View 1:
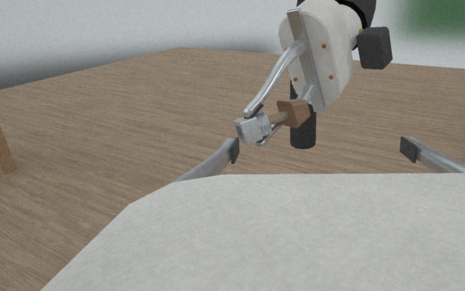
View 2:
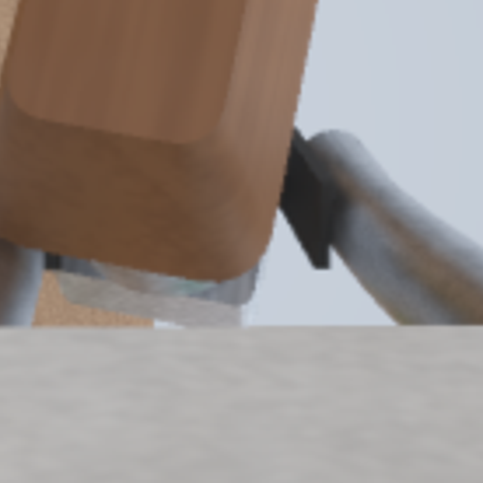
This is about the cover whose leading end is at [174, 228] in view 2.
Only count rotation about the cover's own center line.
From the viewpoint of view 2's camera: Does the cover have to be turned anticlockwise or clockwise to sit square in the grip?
Anticlockwise
